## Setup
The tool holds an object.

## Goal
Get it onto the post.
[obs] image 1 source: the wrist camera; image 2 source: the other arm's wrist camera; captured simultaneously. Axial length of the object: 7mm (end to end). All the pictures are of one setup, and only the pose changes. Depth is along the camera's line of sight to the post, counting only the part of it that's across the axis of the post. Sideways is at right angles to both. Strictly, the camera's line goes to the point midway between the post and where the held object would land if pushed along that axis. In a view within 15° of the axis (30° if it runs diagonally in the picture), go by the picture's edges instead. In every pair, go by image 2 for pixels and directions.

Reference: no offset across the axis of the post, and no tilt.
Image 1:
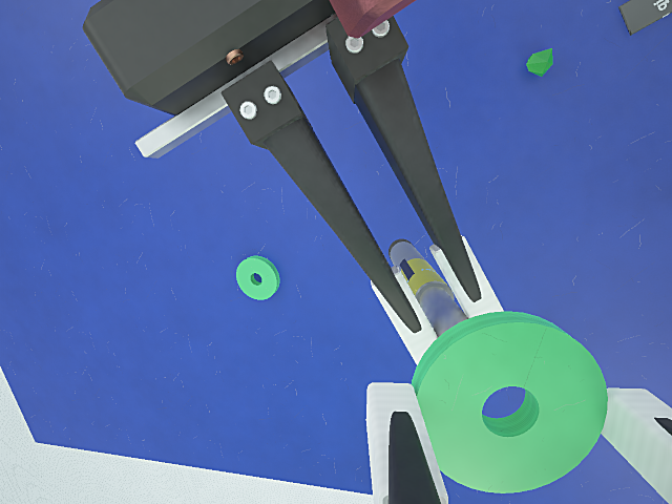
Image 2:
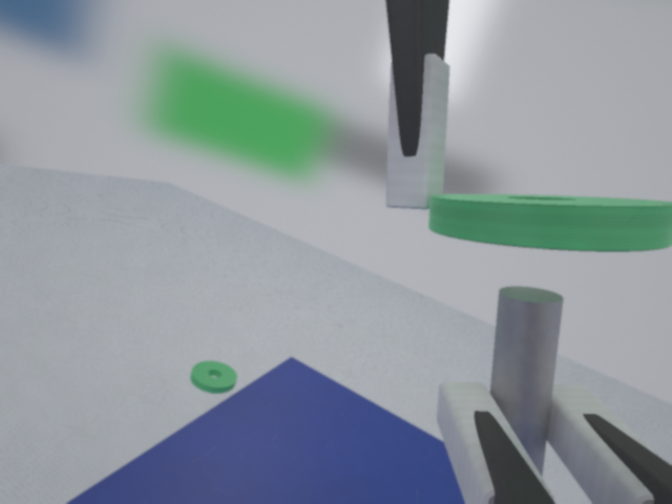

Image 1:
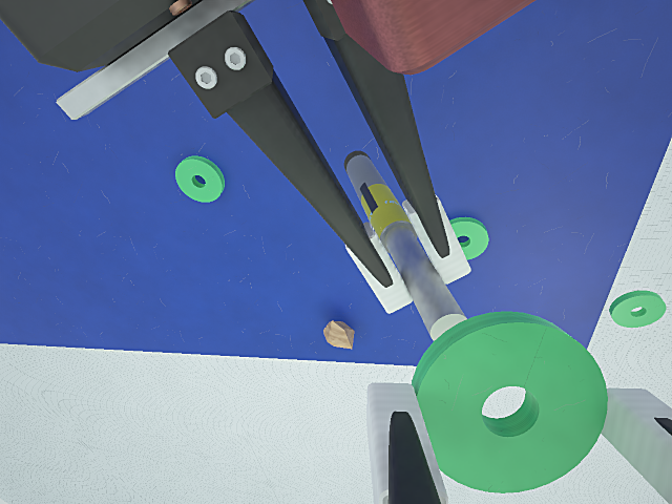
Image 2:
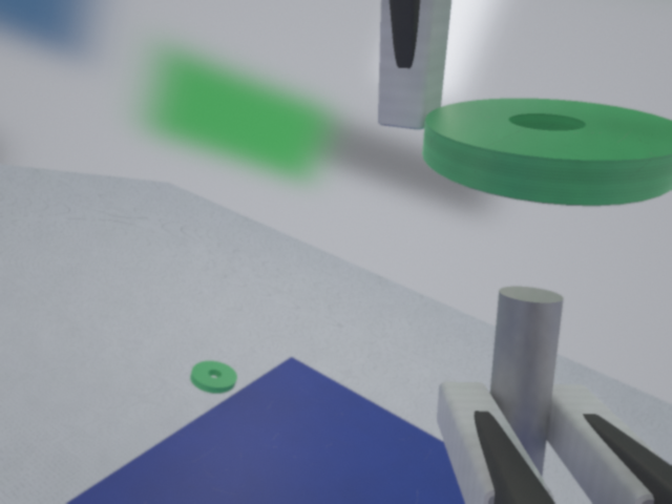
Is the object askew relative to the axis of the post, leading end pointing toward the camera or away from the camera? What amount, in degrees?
away, 20°
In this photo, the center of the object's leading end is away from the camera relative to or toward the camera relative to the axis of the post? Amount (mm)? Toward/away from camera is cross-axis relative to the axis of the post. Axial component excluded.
toward, 3.6 mm
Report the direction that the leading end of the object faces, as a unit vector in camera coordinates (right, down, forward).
[0.03, 0.85, 0.52]

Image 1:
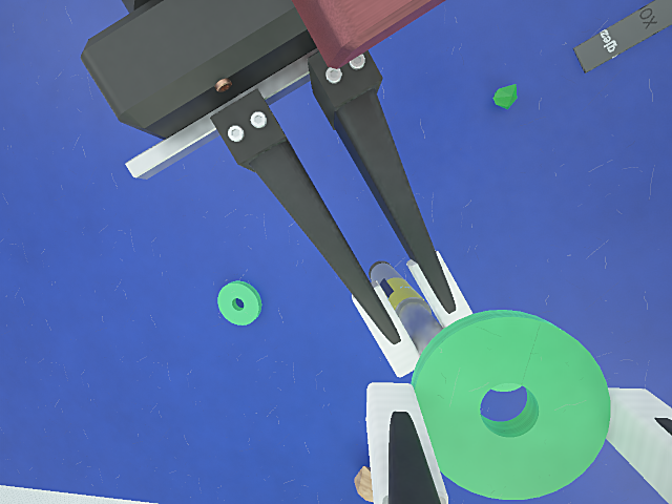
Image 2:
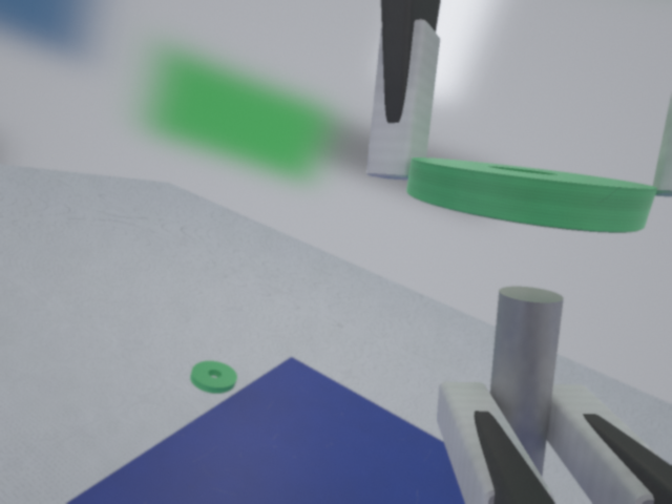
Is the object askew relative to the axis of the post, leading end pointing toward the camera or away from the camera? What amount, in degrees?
away, 4°
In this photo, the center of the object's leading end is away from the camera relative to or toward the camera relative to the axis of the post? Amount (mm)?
toward, 2.3 mm
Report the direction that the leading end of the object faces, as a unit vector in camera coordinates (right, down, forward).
[-0.10, 0.95, 0.29]

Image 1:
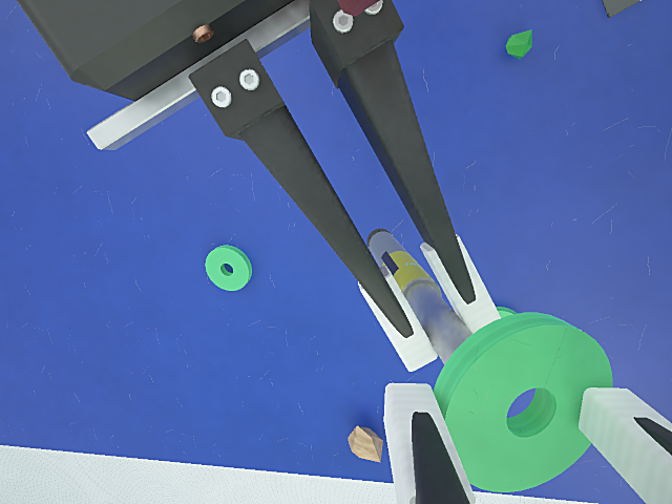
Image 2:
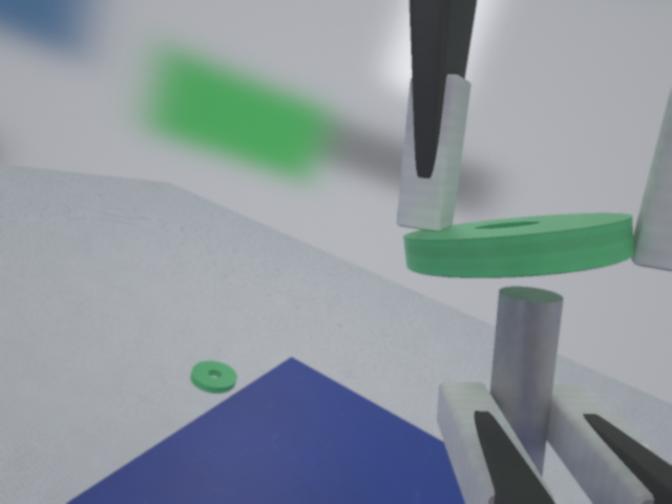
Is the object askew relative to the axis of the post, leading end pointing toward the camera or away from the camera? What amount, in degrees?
toward, 1°
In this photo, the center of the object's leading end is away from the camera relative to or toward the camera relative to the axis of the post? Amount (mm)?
away, 0.7 mm
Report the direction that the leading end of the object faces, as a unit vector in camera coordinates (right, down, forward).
[0.12, 0.99, 0.10]

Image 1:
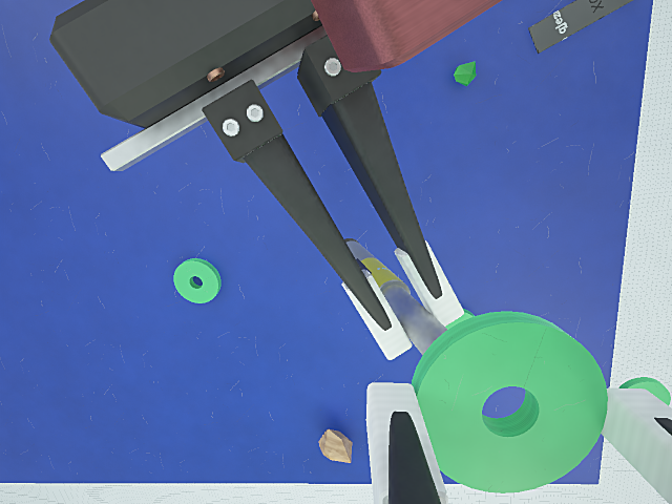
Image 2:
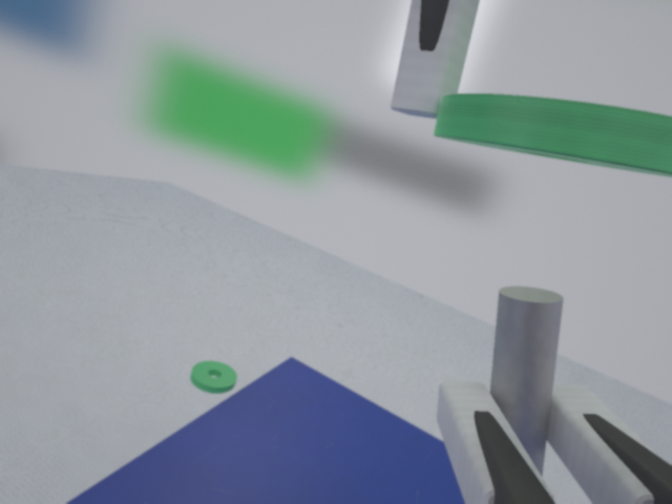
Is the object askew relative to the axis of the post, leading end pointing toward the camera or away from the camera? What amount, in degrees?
away, 2°
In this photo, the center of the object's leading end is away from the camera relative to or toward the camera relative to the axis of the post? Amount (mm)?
toward, 5.3 mm
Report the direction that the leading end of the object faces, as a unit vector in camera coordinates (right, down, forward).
[-0.17, 0.94, 0.29]
